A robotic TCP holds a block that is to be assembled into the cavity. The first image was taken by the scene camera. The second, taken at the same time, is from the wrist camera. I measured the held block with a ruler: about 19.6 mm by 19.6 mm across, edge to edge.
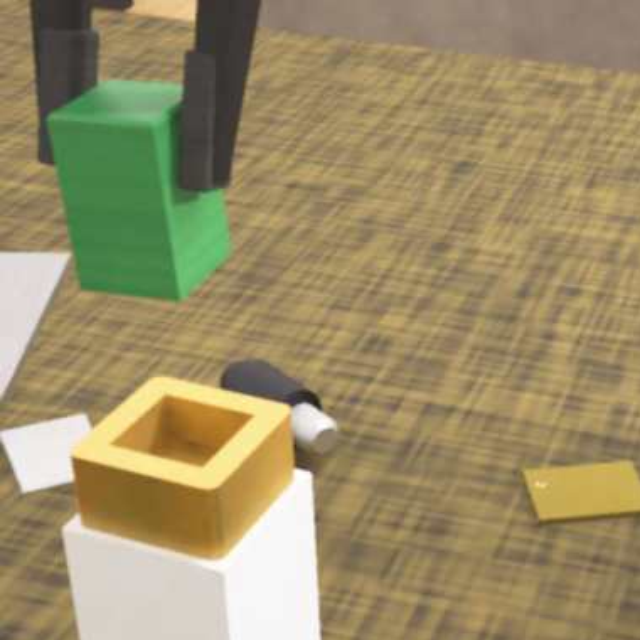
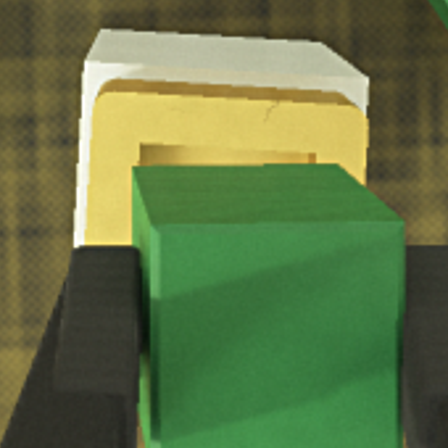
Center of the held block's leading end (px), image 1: (157, 274)
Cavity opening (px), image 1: (183, 429)
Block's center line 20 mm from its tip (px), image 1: (140, 170)
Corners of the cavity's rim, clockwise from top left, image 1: (108, 444), (165, 393), (255, 414), (202, 468)
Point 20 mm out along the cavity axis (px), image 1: (173, 339)
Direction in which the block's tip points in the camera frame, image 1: [0.02, 0.86, 0.51]
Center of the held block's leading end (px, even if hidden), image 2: (234, 265)
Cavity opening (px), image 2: (223, 235)
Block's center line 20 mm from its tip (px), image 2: (259, 313)
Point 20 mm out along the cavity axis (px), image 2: (230, 270)
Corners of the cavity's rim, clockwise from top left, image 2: (140, 142), (316, 153), (305, 327), (129, 317)
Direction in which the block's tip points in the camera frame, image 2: [-0.08, -0.06, 0.99]
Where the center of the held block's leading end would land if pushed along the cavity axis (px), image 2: (220, 204)
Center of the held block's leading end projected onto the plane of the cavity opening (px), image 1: (175, 439)
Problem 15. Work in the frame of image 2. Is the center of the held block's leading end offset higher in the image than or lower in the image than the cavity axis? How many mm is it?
Higher, 4 mm
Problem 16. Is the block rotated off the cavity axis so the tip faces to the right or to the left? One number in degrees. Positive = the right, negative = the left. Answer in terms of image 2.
-4
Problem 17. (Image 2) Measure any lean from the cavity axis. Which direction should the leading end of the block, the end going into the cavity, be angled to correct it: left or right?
right
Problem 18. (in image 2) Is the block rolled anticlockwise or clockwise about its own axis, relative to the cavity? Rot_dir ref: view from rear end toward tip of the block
Anticlockwise
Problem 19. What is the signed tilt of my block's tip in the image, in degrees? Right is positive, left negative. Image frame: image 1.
3°
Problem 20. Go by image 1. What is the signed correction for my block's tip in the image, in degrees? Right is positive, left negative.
-3°
